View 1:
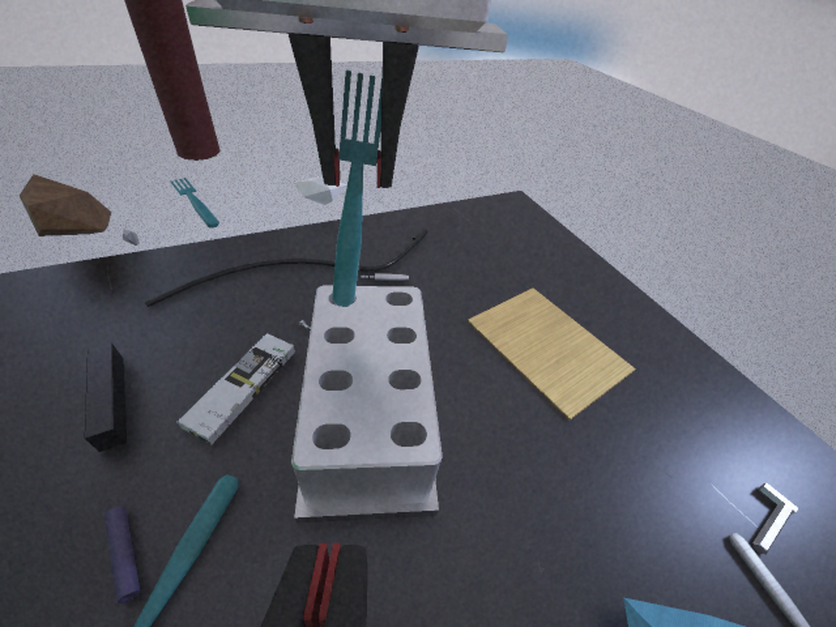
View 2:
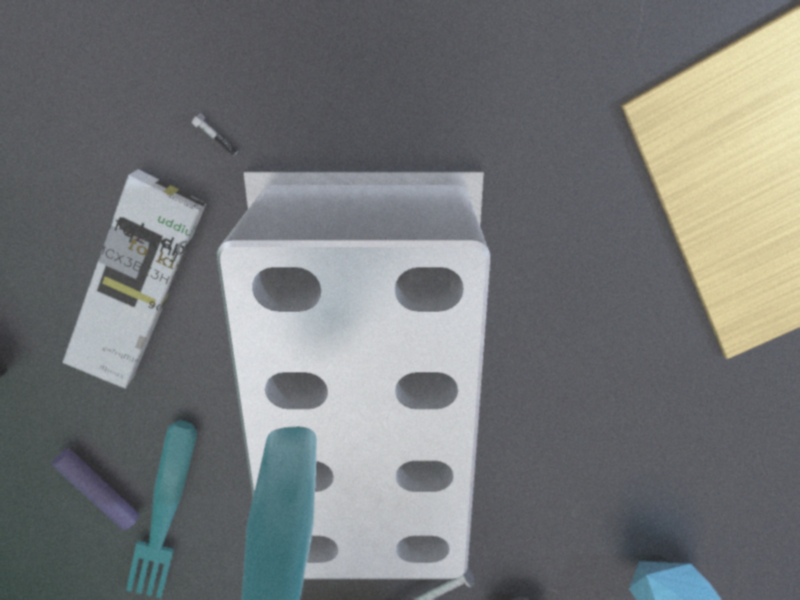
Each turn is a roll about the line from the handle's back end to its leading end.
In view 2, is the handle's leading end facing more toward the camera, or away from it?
away
